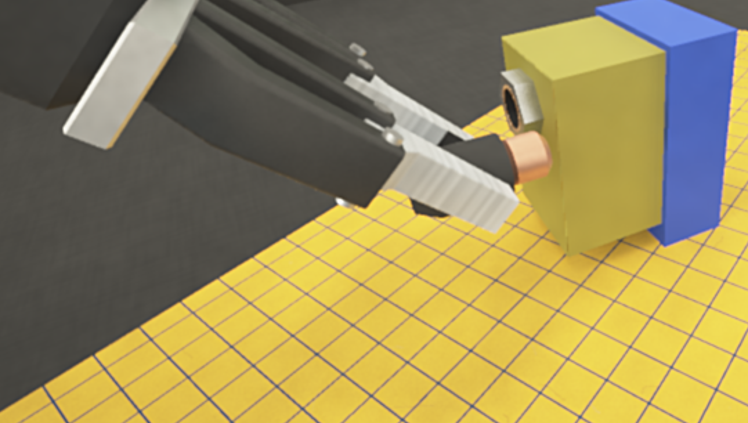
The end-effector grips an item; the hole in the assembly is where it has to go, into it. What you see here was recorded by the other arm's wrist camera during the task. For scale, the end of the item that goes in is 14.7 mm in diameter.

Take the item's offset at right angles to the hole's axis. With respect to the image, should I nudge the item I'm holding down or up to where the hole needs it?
up
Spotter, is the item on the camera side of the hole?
Yes
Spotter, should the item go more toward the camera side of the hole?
No
